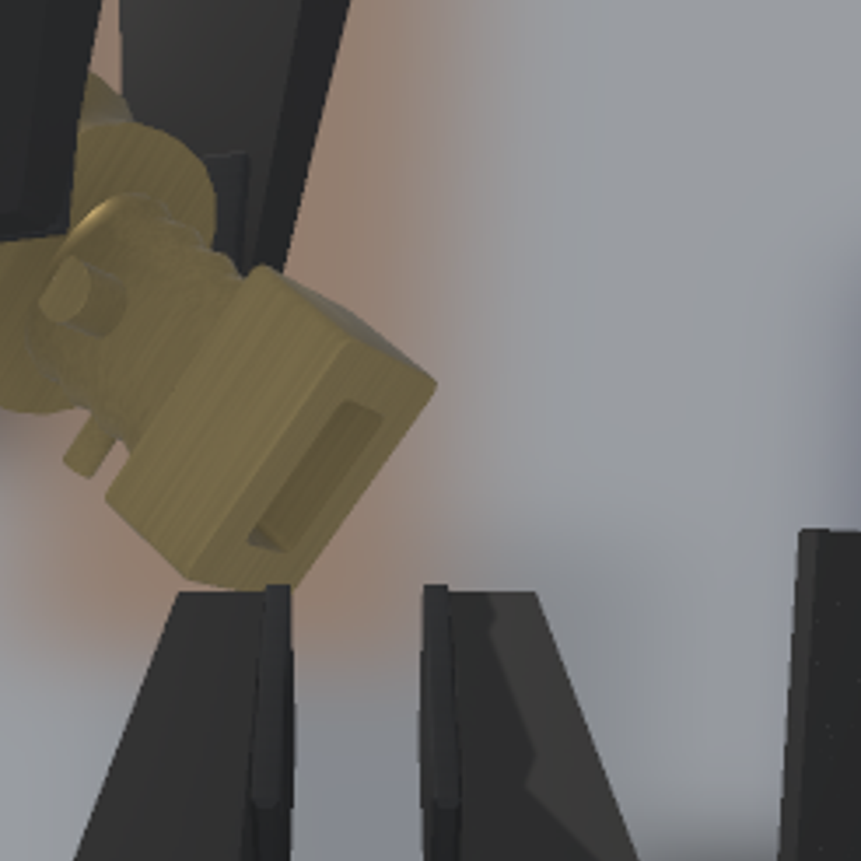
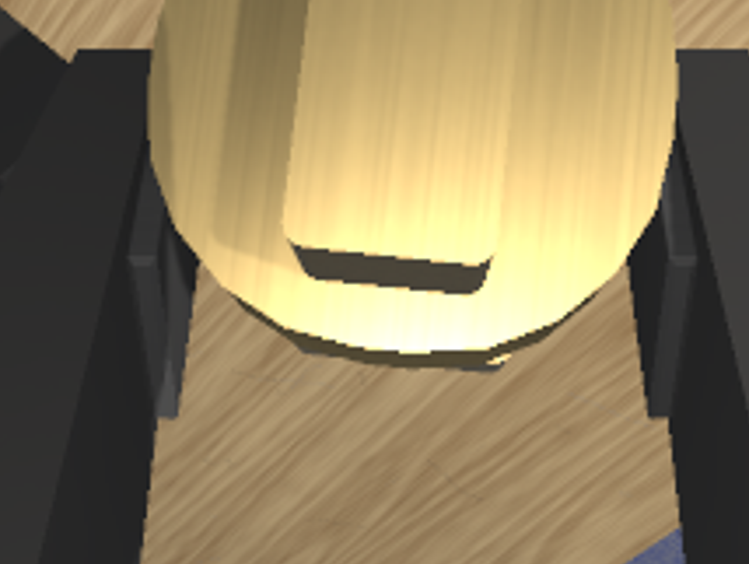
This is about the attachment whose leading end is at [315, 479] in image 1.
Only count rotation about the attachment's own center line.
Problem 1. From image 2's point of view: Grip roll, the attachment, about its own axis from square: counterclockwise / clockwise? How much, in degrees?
6° clockwise
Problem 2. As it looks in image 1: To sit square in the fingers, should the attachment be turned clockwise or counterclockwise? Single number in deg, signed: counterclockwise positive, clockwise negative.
-6
